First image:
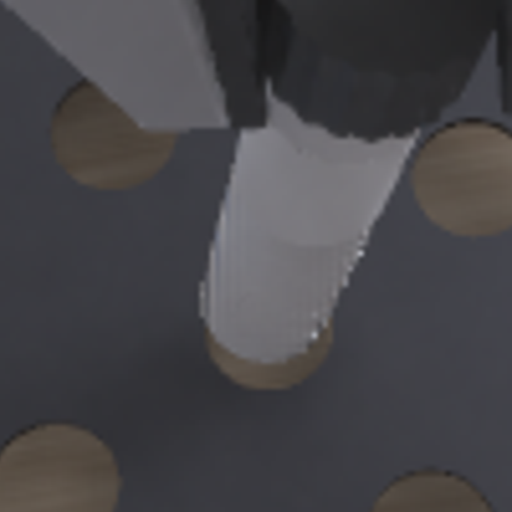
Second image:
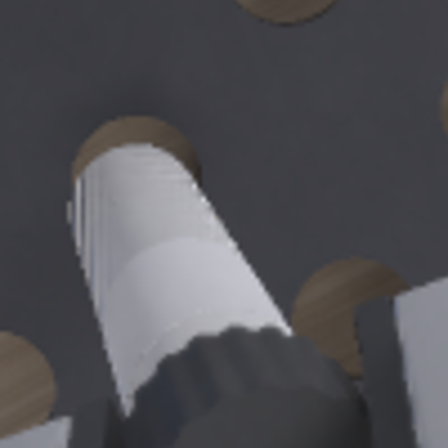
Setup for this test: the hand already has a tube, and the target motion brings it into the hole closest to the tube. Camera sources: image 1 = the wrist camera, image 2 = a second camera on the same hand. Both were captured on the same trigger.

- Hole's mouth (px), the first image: [269, 327]
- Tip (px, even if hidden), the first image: [263, 304]
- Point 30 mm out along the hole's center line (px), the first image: [257, 224]
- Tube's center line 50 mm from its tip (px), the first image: [346, 80]
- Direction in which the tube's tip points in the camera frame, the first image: [-0.18, 0.25, 0.95]
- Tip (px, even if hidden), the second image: [133, 206]
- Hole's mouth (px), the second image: [137, 179]
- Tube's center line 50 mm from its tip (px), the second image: [224, 405]
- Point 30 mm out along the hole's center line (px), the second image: [130, 292]
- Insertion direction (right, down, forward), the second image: [-0.03, -0.11, 0.99]
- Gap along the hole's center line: 8 mm
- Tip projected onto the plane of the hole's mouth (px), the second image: [135, 181]
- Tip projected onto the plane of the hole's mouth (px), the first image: [266, 328]
